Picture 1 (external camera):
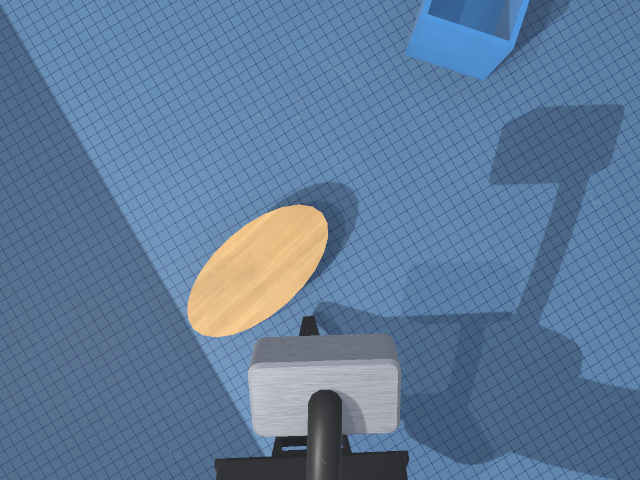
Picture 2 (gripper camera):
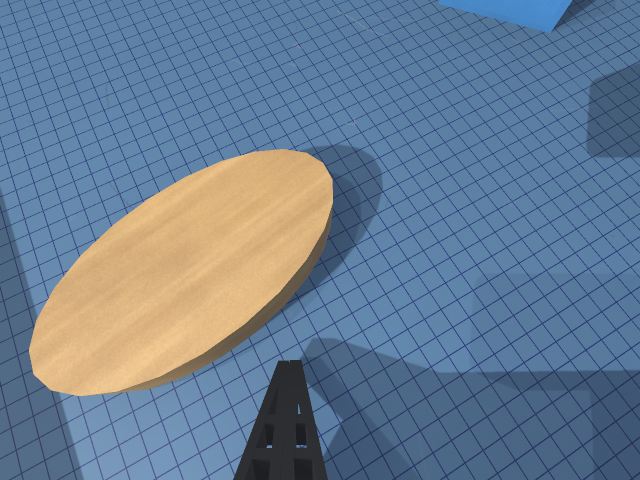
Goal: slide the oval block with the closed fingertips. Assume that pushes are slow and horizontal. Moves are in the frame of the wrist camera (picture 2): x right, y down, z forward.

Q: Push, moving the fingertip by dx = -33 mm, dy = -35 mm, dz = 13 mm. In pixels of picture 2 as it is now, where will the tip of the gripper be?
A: (210, 272)

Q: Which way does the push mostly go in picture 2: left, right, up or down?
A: up

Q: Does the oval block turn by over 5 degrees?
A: No
